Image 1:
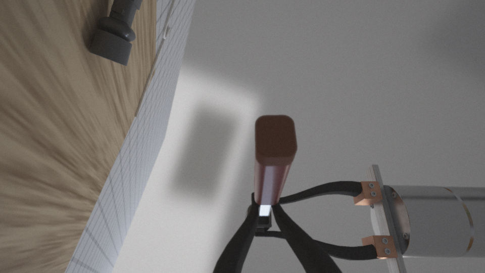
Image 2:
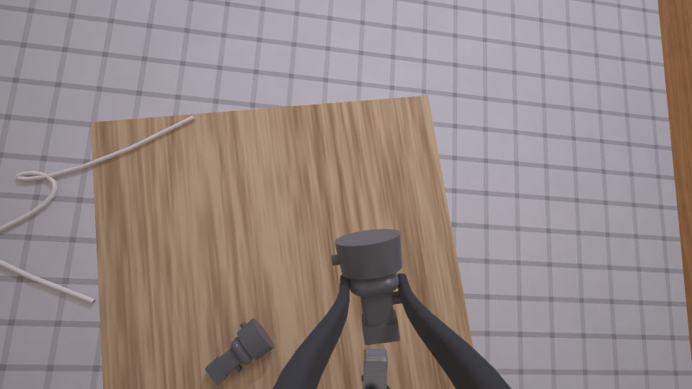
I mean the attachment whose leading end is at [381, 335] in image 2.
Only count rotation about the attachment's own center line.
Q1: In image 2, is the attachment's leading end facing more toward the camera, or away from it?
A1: Away
